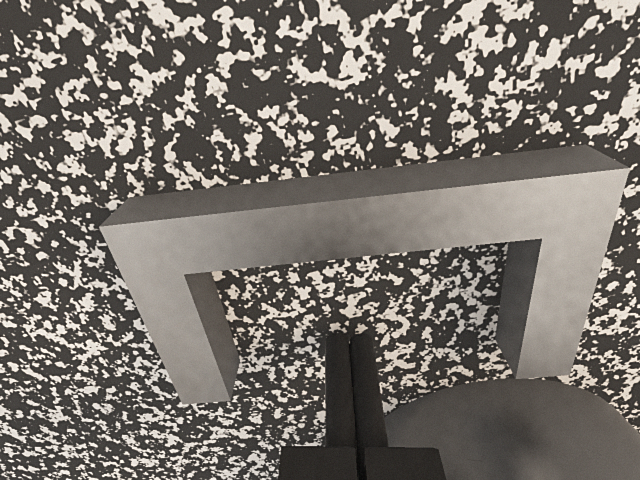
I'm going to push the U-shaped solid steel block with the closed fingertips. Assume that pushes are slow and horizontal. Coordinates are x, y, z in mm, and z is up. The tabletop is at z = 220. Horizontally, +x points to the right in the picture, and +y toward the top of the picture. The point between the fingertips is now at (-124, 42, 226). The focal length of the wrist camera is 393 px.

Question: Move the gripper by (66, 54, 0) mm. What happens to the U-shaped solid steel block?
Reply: It slides, and turns counterclockwise by about 10° (seen from above).
